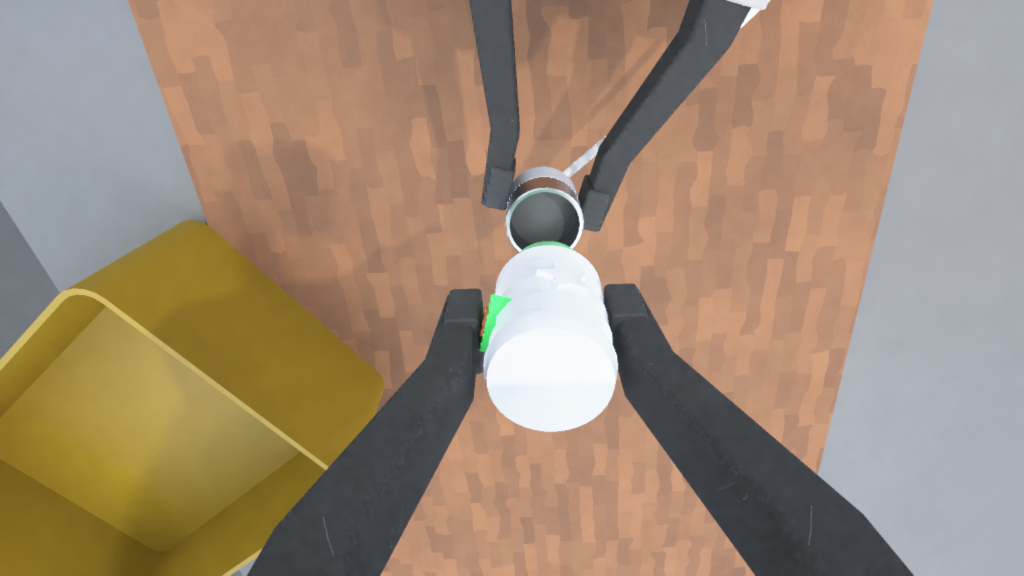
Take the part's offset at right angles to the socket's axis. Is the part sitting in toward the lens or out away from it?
out

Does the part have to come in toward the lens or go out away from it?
in

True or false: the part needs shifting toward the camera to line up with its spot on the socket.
True

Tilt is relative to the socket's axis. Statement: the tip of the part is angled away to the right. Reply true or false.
true

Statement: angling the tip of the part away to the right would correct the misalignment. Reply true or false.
false

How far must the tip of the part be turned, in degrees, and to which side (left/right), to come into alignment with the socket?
2 degrees, left
